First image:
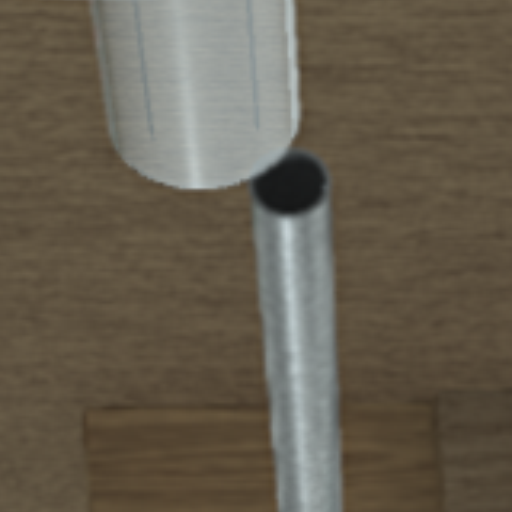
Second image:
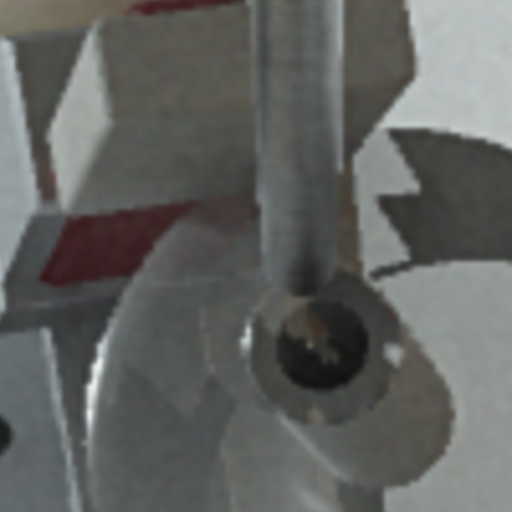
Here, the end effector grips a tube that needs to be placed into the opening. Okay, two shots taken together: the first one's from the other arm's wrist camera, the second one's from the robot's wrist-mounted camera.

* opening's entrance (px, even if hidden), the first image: (204, 120)
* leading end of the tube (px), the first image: (289, 182)
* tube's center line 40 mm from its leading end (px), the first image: (306, 448)
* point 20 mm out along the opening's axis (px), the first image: (223, 317)
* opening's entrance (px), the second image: (322, 345)
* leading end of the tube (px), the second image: (300, 260)
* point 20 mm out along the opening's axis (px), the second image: (276, 291)
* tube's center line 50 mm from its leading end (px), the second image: (297, 65)
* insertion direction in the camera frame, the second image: [0.09, 0.19, 0.98]
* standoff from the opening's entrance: 6.4 mm
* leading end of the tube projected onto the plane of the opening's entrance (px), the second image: (314, 278)
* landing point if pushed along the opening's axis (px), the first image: (285, 114)
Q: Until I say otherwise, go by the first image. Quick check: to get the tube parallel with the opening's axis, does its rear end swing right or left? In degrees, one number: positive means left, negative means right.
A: 0
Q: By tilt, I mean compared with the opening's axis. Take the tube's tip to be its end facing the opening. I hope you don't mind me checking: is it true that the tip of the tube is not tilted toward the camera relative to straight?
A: No
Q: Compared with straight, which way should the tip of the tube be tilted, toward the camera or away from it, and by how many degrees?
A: Away from the camera, 10°
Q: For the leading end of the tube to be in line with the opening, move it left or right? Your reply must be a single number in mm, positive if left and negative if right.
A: 5.3
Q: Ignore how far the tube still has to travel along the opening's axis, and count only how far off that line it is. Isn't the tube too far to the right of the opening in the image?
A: Yes
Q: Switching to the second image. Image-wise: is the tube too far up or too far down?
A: Too far up
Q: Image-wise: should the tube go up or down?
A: Down
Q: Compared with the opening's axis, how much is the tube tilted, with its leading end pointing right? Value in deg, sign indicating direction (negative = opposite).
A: -9
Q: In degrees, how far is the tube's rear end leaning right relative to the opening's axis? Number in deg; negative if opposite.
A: 9
